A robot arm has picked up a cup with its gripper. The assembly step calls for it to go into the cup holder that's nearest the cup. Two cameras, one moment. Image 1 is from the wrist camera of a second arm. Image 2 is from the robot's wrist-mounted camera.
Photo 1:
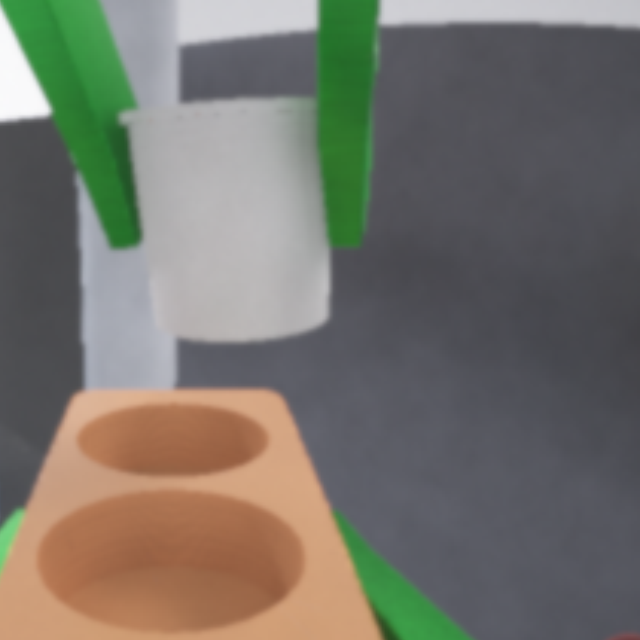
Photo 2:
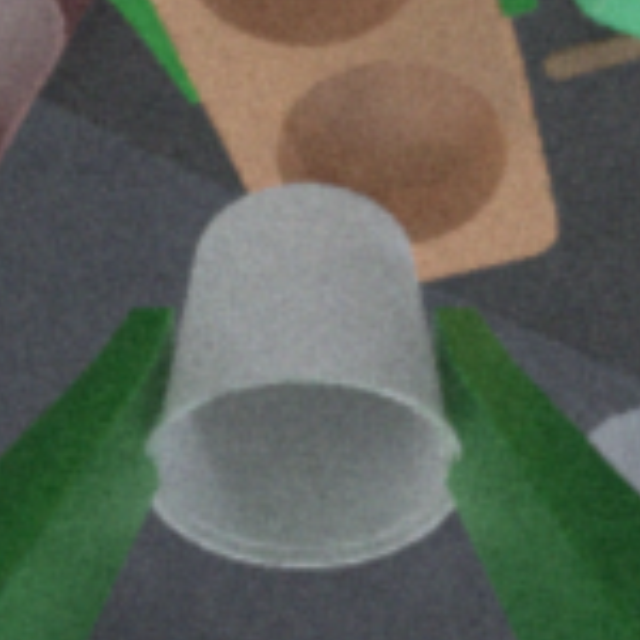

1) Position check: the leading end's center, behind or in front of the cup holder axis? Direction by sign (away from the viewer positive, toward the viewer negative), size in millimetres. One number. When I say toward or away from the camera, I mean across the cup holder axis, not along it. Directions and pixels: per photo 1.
-2.1
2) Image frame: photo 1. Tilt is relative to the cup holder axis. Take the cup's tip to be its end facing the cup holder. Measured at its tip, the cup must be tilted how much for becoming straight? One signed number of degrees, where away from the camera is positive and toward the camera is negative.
-2°
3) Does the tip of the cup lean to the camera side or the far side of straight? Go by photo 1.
It leans to the far side, by 2°.
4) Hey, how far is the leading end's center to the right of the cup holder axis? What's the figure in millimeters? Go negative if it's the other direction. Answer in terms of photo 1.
+13.7
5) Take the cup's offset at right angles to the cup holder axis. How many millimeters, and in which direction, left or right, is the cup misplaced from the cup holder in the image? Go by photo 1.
13.7 mm, right
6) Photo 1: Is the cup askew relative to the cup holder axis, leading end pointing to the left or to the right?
Right
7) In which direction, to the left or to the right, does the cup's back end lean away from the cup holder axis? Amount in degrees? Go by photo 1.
4 deg left
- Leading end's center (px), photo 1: [241, 316]
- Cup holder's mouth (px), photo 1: [173, 435]
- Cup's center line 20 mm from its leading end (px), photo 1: [235, 215]
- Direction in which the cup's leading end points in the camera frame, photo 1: [0.08, 0.94, 0.34]
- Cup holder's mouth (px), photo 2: [391, 160]
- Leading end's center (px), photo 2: [304, 271]
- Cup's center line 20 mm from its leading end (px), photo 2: [303, 364]
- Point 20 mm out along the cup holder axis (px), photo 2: [392, 237]
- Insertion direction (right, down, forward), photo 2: [0.07, -0.57, 0.82]
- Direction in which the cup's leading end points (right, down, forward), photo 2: [0.01, -0.52, 0.86]
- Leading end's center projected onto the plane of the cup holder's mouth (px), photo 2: [313, 167]
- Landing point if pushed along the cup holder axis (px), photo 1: [237, 440]
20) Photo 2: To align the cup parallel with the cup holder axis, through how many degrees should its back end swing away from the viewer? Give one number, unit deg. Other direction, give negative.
+3
